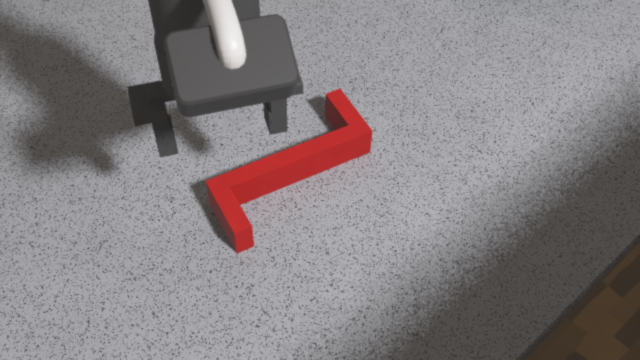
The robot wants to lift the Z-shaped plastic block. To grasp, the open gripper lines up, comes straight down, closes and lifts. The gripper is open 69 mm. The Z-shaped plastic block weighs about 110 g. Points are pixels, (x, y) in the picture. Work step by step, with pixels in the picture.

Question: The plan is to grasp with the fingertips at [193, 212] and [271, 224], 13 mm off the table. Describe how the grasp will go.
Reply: Way in: clear.
The fingers overlap it by 18 mm from their tips.
Width at the pads: 33 mm
Once gripped, the pads press on it head-on.
Weight: about 110 g
Center of mass: [291, 166], 76 mm horizontally from the middle of where it's gripped
The pads can hold that.
Answer: It's held firmly, and lifts cleanly.
